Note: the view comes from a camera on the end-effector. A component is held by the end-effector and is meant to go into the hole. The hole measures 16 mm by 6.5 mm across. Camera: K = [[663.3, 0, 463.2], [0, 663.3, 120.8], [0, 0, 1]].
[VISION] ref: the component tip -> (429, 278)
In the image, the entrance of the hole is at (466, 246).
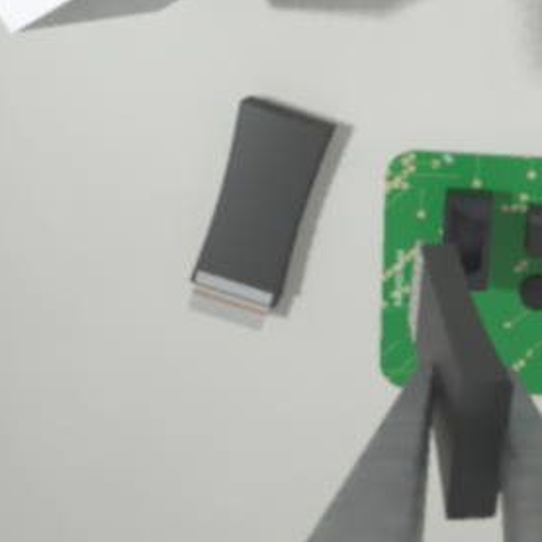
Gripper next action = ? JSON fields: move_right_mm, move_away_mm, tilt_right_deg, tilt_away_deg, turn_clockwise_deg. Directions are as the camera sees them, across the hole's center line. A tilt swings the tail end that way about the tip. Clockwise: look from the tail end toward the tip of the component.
{"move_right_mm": 6.5, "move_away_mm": -2.6, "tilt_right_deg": -10, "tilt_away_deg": 1, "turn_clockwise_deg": -3}
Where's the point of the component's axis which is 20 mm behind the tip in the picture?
(446, 335)
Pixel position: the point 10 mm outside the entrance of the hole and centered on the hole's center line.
(465, 268)
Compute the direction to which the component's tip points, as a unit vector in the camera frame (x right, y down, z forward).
[-0.18, -0.21, 0.96]
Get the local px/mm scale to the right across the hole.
5.1
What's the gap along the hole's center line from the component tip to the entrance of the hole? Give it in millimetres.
9 mm
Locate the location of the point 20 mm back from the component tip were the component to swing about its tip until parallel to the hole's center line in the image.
(422, 338)
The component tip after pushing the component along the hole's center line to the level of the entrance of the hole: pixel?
(432, 256)
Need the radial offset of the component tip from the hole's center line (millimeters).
7
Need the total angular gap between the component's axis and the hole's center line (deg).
11
